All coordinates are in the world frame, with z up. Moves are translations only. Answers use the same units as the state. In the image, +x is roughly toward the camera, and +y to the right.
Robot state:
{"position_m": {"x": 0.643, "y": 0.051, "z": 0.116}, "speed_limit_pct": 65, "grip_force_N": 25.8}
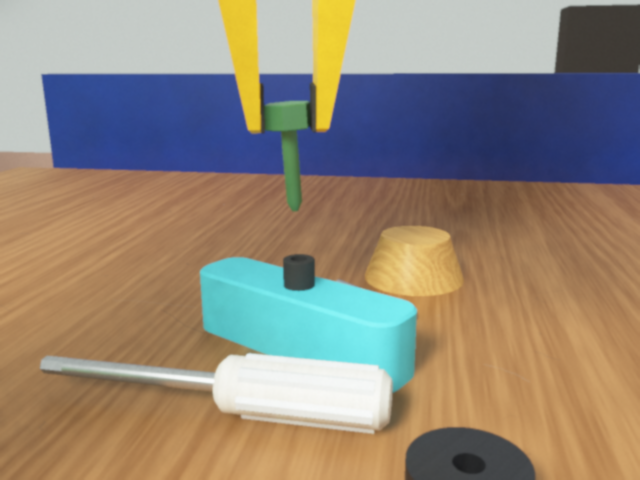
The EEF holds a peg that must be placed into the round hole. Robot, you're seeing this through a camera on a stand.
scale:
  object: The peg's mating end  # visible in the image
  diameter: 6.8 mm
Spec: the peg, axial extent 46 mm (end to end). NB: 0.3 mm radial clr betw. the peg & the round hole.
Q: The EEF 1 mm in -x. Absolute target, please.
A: {"x": 0.642, "y": 0.051, "z": 0.116}
